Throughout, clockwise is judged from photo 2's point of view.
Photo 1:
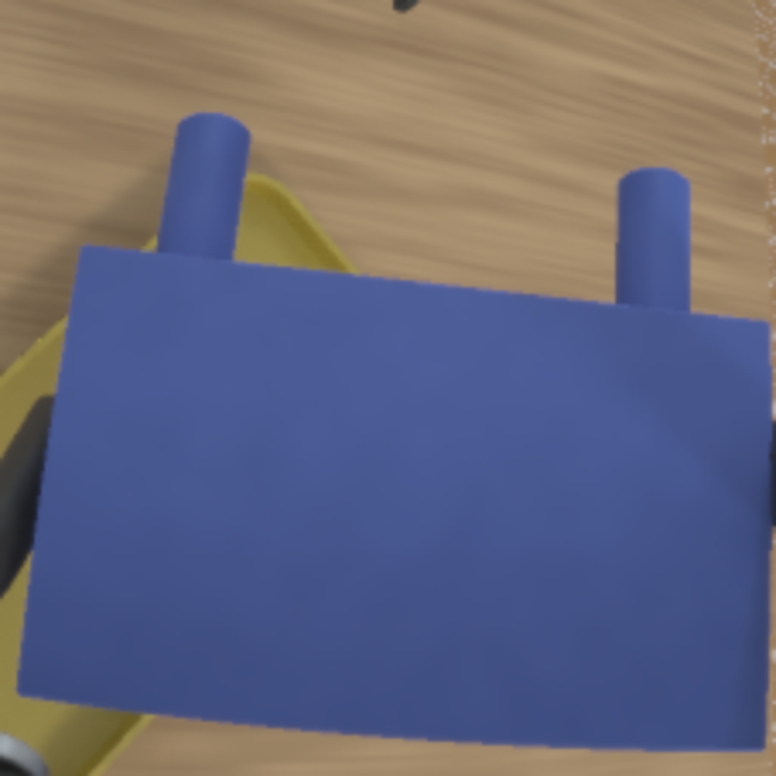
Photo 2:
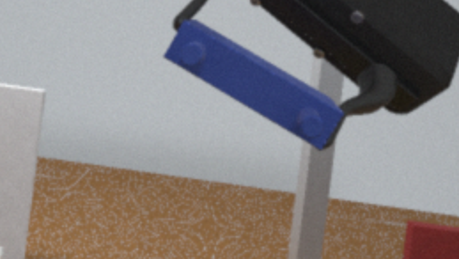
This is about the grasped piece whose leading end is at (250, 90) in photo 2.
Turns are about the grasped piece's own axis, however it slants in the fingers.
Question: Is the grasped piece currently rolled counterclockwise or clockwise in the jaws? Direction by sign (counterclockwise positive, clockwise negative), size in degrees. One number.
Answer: 9.7
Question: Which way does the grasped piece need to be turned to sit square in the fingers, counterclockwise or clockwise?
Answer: Clockwise
